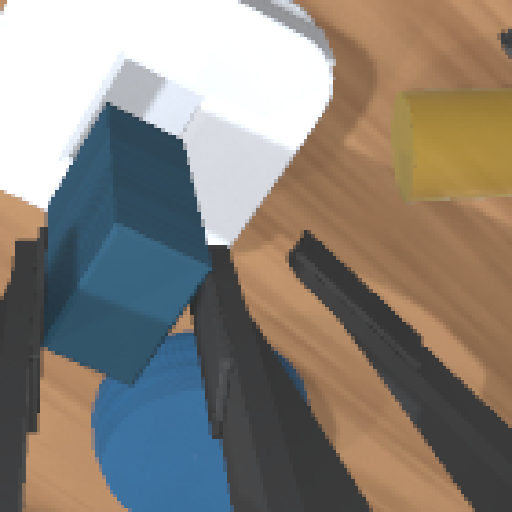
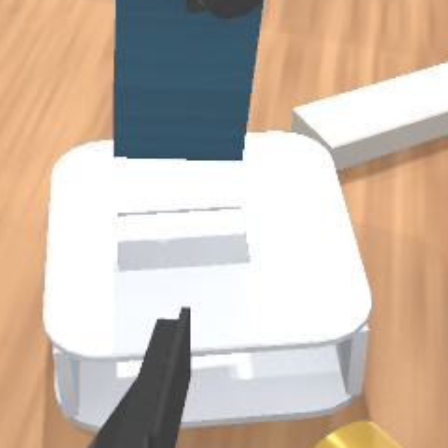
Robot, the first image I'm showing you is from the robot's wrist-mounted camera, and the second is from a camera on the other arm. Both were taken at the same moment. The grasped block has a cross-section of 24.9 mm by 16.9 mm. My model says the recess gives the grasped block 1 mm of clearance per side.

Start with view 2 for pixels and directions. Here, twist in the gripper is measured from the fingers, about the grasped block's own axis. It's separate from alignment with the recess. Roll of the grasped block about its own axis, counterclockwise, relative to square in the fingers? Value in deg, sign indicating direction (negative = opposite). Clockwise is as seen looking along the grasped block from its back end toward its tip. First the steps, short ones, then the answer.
Across its tip, its midline runs from (116, 134) to (234, 138)
Square in the fingers, that would run from (122, 150) to (226, 123)
So it's rolled about 26° clockwise
Answer: -26
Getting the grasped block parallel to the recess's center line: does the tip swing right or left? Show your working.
Tip at (175, 136)
20 mm back along its center line: (182, 49)
If it were straight, that would be at (171, 47)
The difference has a component of 10.9 px right
At about 5.4 px/mm, that's 10.9 / 5.4 = 2.0 mm
Its back end leans asin(2.0 / 20) = 6° that way, so its tip points left
Answer: Right
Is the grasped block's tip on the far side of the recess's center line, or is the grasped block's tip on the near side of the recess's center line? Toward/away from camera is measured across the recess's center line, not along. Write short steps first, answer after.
View 2: tip at (175, 136), recess at (182, 234)
View 1: tip at (114, 171), recess at (135, 130)
Let g be the gap along the axis, d the offset away from view 2's camera, and s the offset to the right in view 2
s ≈ -0.4 mm
In view 2 it looks 19.4 mm out along the axis: 0.77 g + 0.64 d = 19.4
In view 1 it looks -3.8 mm across the axis (right is positive): -0.88 d + 0.47 s = -3.8
Solving: g = 21.8 mm, d = 4.1 mm
Answer: Far side
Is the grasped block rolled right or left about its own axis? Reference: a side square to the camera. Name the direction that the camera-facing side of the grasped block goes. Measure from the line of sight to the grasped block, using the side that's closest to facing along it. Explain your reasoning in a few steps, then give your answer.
Across its tip, its midline runs from (116, 134) to (234, 138)
Square to the camera, that would run from (117, 131) to (234, 141)
So it's rolled about 5° right
Answer: Right
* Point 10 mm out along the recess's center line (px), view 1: (134, 151)
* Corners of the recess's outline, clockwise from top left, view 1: (126, 59), (204, 99), (143, 195), (68, 159)
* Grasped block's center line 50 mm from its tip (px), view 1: (124, 305)
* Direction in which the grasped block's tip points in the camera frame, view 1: [0.05, -0.40, 0.91]
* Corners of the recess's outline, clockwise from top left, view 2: (116, 209), (241, 202), (251, 259), (117, 268)
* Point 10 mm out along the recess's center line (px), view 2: (180, 196)
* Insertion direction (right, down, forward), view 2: [-0.02, 0.76, 0.65]
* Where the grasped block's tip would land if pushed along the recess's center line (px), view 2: (179, 221)
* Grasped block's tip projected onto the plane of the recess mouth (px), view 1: (117, 122)
